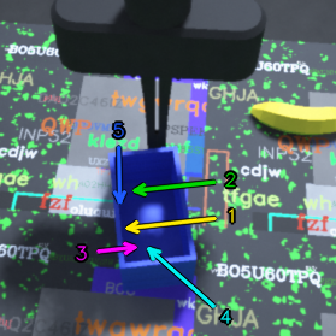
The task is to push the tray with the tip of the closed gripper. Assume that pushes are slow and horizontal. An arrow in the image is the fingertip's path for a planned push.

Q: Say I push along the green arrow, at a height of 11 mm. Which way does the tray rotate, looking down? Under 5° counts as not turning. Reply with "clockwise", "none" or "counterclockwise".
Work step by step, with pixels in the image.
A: The push goes from (214, 182) to (135, 190).
In the image, it goes mostly left.
The center of mass is at (150, 220). Projected to the push's height, it's at (150, 225).
The push's line passes above the center of mass.
Pushing left, above the center of mass, turns it counterclockwise.
Answer: counterclockwise
